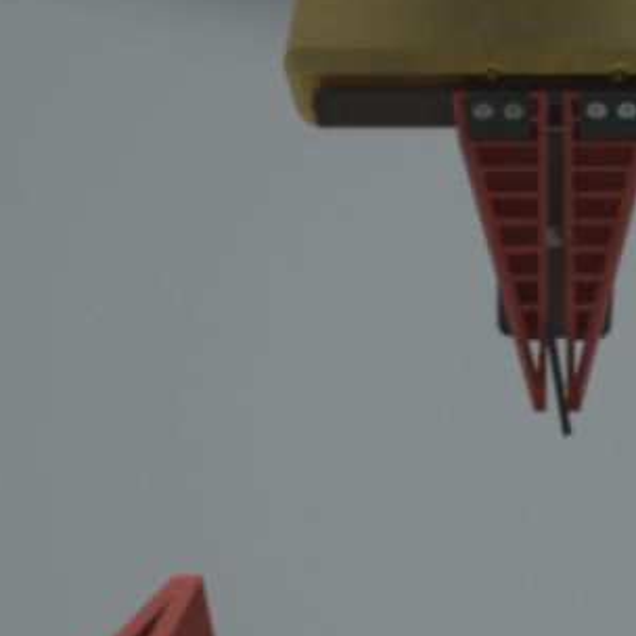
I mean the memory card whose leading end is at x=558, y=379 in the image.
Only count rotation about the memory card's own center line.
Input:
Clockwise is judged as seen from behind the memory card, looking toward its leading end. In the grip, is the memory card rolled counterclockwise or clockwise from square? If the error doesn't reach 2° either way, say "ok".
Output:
clockwise
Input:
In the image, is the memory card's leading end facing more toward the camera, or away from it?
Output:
toward
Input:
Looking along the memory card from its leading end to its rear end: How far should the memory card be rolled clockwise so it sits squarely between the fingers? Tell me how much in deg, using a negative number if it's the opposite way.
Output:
9
